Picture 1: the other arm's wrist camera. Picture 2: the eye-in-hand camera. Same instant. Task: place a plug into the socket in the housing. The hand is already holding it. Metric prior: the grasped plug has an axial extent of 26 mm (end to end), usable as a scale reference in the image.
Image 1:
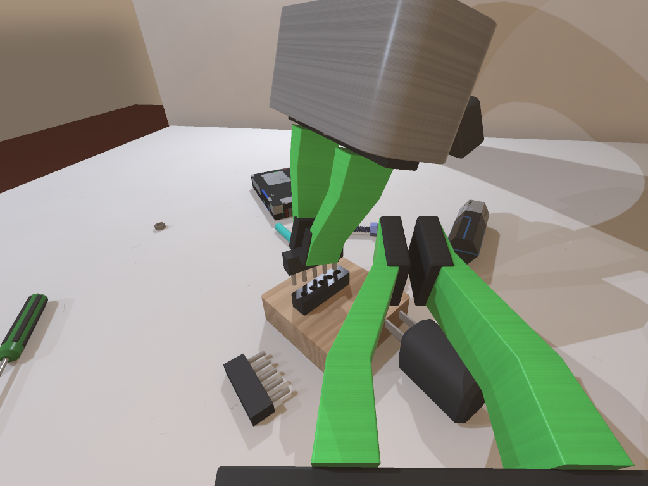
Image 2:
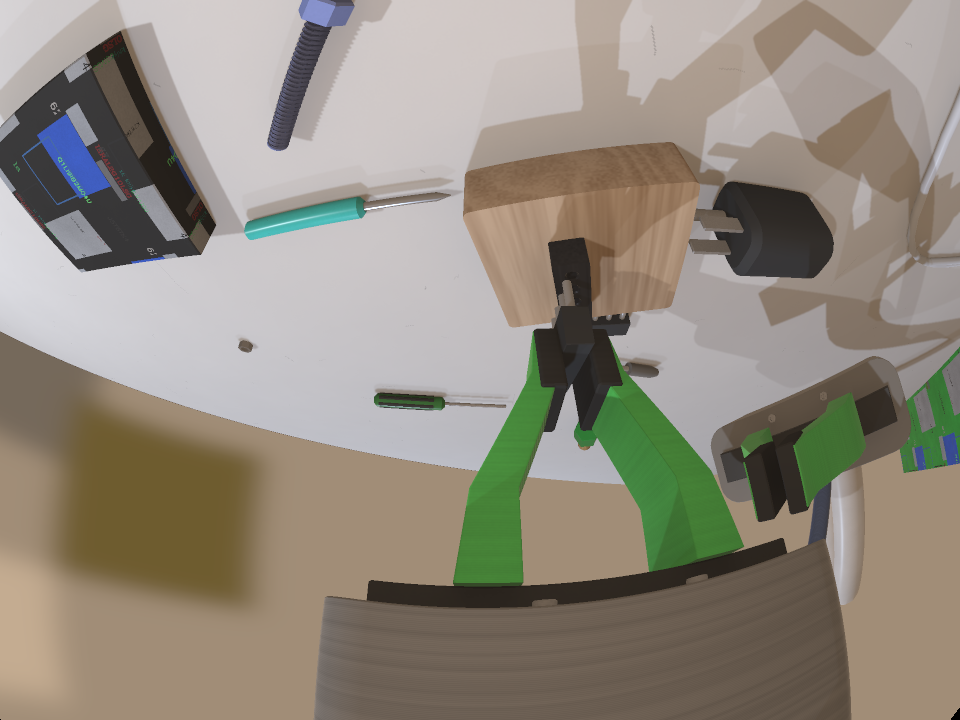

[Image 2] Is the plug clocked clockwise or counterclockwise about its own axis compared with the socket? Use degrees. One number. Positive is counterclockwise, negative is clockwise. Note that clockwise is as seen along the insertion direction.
-15.5
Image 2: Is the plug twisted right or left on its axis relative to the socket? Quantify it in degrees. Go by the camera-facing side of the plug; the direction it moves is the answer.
Right, 15.5°
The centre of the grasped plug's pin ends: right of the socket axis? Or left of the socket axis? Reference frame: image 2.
Left
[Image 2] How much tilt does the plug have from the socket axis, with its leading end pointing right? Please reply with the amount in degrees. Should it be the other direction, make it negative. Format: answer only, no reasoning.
-0.8
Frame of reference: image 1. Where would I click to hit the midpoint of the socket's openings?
(321, 282)
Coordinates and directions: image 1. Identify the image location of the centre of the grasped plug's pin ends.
(314, 276)
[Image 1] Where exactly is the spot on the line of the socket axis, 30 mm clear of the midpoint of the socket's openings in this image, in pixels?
(319, 247)
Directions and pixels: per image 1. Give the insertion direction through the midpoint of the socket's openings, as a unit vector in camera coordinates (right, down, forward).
[0.03, 0.84, 0.55]
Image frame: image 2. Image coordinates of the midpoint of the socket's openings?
(574, 301)
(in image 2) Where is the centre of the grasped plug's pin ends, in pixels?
(558, 308)
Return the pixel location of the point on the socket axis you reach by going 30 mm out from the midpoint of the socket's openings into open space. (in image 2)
(585, 375)
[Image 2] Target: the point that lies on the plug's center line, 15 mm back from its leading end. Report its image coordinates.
(563, 343)
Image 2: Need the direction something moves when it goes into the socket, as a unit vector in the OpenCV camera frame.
[0.01, -0.89, 0.45]
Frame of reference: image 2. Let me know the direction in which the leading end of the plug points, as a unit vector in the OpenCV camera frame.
[-0.01, -0.89, 0.45]
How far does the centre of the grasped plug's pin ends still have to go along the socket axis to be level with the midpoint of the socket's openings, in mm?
1.8 mm
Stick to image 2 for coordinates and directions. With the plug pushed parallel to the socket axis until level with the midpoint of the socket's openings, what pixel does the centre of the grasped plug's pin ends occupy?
(558, 304)
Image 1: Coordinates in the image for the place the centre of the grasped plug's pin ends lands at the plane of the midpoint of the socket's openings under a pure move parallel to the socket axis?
(315, 278)
